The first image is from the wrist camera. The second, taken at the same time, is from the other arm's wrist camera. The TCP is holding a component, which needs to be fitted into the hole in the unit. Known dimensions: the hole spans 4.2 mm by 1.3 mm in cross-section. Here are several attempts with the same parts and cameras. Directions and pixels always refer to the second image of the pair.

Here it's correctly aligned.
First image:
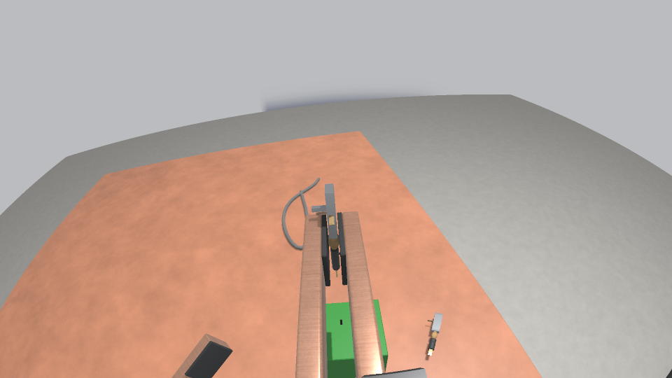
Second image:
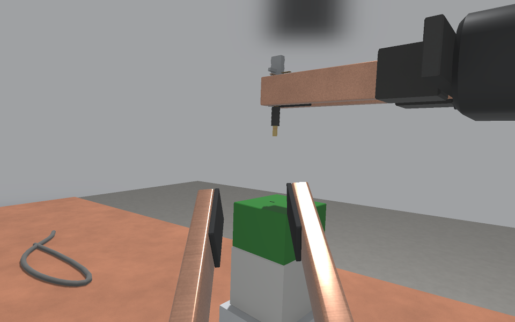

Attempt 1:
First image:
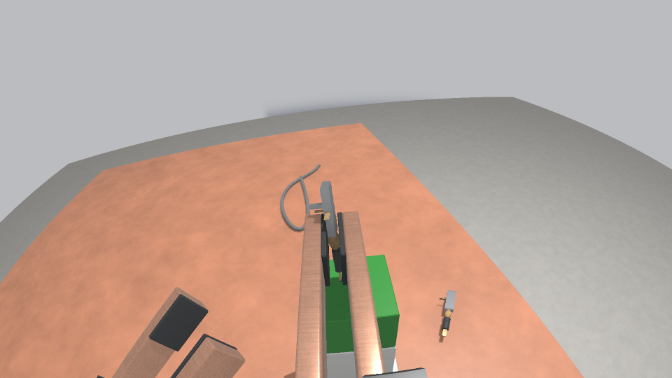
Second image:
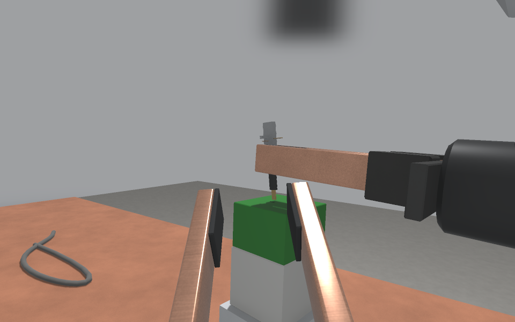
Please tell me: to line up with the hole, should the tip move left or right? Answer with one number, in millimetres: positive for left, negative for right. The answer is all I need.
1.4
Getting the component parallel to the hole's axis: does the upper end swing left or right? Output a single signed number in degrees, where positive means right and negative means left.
6
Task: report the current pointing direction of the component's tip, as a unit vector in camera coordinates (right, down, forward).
[0.07, 1.00, 0.05]
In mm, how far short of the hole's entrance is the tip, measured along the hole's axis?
2.0 mm
